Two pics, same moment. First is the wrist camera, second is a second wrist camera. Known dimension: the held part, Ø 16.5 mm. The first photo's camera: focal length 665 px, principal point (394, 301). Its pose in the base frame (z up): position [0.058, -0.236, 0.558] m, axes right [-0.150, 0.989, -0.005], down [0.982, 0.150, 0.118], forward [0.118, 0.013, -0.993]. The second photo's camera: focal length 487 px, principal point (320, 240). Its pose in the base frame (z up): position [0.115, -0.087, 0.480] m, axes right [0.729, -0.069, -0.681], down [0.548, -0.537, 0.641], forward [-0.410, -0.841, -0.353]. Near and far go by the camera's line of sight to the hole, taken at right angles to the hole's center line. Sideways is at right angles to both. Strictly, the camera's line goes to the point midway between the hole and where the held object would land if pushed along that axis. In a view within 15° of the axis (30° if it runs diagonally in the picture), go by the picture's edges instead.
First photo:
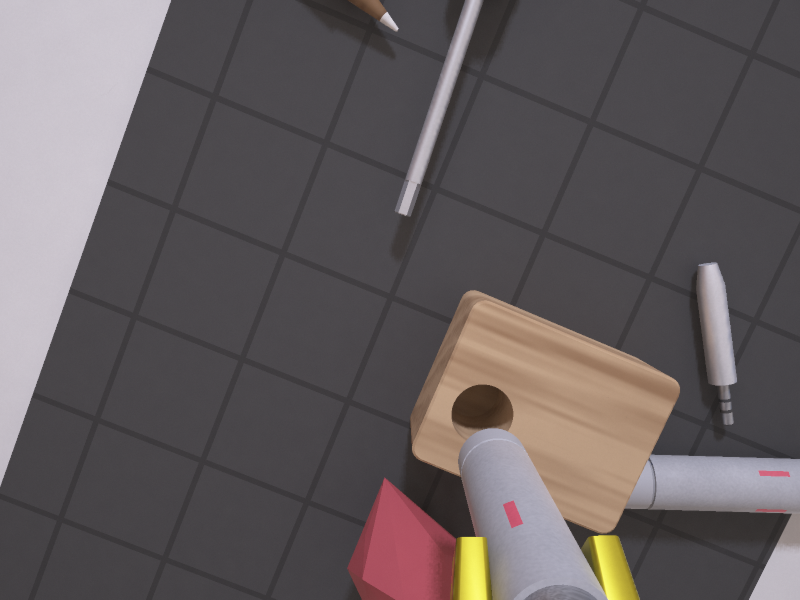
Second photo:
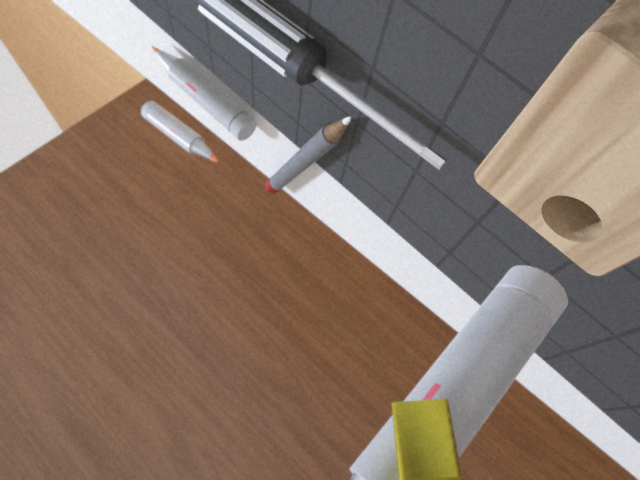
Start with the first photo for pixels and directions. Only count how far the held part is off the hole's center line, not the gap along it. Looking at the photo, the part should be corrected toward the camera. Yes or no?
Yes
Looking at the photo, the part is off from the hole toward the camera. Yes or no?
No
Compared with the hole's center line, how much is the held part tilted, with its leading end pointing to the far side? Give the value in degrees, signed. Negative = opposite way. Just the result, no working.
-1
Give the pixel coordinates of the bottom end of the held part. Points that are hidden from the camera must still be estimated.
(491, 459)
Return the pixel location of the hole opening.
(482, 414)
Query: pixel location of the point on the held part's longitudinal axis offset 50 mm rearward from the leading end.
(535, 569)
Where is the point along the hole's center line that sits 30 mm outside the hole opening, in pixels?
(498, 451)
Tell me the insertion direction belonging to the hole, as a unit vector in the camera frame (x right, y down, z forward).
[0.00, -0.12, 0.99]
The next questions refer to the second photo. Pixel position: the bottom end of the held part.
(538, 286)
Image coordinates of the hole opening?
(570, 219)
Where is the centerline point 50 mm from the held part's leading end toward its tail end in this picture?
(425, 435)
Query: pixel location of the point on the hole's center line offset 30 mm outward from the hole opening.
(513, 291)
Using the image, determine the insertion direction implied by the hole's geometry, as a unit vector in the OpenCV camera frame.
[0.68, -0.64, 0.35]
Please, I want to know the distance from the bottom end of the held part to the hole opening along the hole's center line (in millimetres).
24 mm
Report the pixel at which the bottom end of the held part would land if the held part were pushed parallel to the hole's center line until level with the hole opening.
(583, 227)
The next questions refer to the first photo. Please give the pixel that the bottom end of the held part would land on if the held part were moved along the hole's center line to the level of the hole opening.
(479, 428)
